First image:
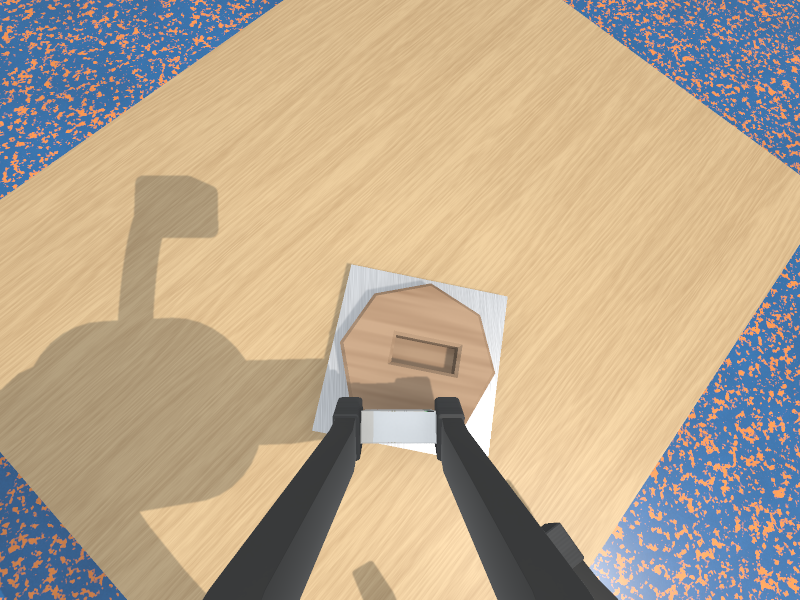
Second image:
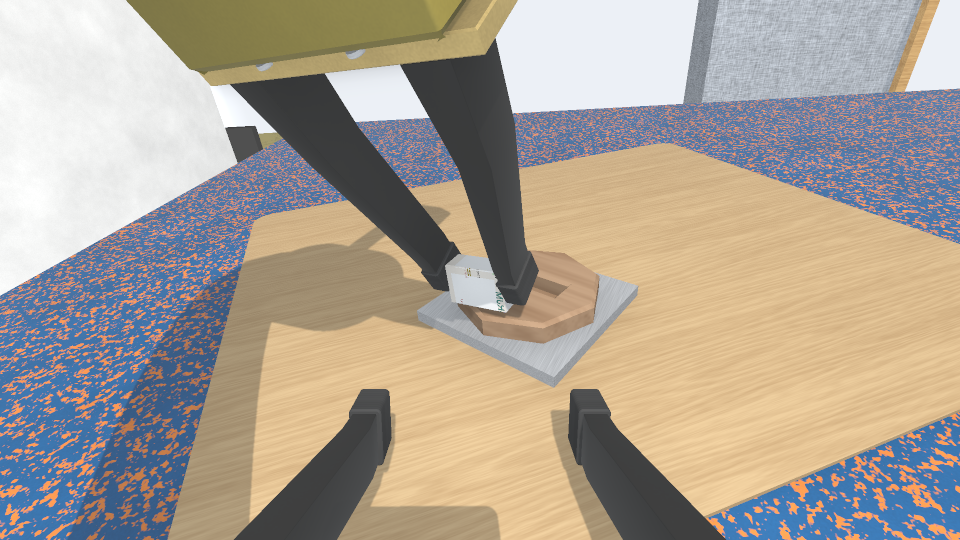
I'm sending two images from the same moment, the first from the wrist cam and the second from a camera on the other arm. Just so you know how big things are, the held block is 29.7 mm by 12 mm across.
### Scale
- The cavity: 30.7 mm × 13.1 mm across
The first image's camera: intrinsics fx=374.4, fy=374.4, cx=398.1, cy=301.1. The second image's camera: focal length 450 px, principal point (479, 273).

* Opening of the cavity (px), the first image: (425, 354)
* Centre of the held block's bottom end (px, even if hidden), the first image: (398, 423)
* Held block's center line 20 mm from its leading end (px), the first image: (398, 426)
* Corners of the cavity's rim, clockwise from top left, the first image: (396, 334), (459, 347), (454, 374), (391, 361)
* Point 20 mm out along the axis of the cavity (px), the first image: (432, 349)
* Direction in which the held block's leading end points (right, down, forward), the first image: [0.00, 0.26, 0.97]
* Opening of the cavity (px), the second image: (535, 281)
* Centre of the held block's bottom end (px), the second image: (484, 301)
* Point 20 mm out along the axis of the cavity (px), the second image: (535, 247)
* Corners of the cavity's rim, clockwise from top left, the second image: (504, 278), (518, 267), (567, 284), (554, 296)
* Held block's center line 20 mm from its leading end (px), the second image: (478, 264)
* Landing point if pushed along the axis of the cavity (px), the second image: (484, 307)
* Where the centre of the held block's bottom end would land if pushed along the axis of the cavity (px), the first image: (398, 423)

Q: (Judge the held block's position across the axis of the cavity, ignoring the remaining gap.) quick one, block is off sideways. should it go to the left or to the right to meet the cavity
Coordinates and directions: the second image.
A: to the right

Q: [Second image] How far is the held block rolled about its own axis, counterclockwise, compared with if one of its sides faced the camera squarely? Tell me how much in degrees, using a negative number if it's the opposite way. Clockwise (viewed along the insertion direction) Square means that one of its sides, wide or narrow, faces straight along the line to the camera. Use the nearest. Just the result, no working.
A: -33

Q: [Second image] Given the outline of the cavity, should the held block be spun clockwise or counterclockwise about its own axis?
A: Clockwise

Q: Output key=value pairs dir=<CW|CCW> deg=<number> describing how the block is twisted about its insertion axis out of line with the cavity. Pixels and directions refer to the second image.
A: dir=CCW deg=11

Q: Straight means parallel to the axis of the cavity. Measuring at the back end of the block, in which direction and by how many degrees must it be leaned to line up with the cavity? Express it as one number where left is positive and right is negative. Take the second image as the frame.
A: -3°

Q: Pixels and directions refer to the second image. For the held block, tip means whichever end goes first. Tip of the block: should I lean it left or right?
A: Left.

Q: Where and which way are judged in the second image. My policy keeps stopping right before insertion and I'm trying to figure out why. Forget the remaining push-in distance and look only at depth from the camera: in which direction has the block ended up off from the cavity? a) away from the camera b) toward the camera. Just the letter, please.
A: b

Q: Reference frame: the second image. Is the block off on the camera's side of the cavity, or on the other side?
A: the camera's side

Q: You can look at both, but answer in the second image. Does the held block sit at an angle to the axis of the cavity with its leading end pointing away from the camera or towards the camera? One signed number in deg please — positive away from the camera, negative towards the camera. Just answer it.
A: -3
